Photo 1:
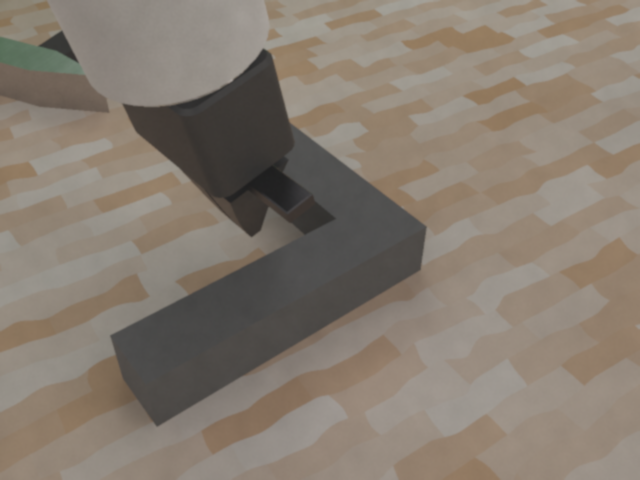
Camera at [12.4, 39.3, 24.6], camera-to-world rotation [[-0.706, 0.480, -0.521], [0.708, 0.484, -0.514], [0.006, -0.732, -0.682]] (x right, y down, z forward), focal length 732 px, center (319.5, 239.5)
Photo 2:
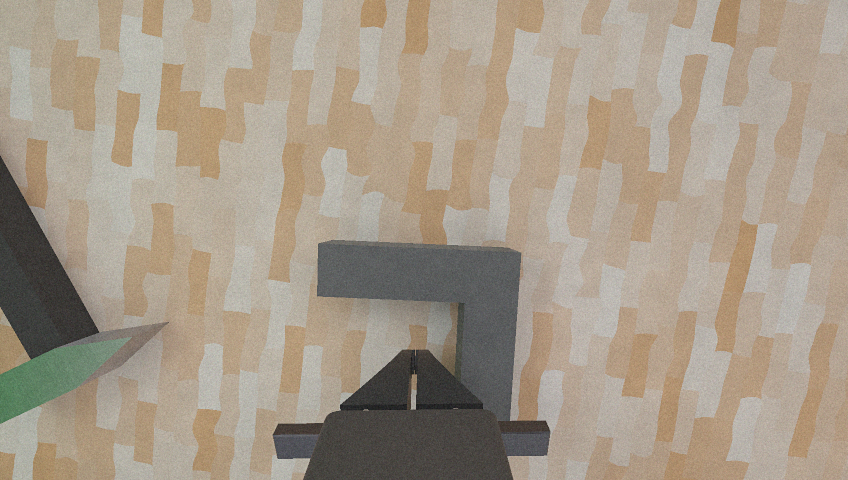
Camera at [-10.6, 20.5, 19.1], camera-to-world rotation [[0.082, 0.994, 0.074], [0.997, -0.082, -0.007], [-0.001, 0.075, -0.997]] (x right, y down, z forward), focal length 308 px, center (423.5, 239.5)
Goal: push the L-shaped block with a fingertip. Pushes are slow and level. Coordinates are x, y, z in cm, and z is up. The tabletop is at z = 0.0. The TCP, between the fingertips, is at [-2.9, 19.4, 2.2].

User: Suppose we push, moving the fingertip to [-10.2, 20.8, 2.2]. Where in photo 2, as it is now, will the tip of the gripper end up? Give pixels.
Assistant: [429, 223]

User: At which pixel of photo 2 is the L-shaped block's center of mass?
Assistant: [450, 330]

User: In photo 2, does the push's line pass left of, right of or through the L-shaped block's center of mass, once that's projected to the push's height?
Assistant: Left of it

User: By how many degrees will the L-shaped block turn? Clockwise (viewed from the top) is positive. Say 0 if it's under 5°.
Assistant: 10
